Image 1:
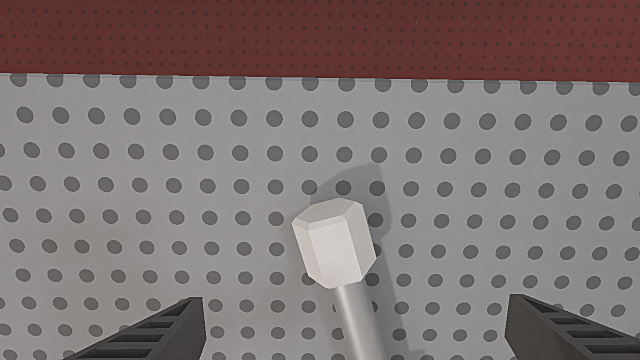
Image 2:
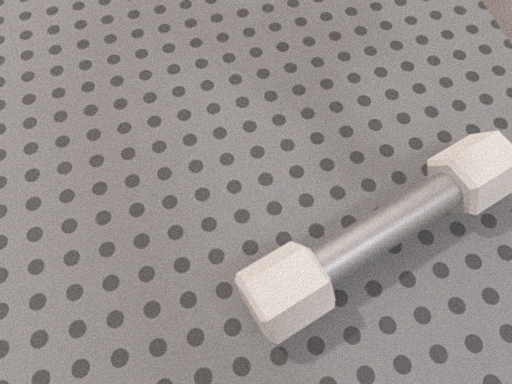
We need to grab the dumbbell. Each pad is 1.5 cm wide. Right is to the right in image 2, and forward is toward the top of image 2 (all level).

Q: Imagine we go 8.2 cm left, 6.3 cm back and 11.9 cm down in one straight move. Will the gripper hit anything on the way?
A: No
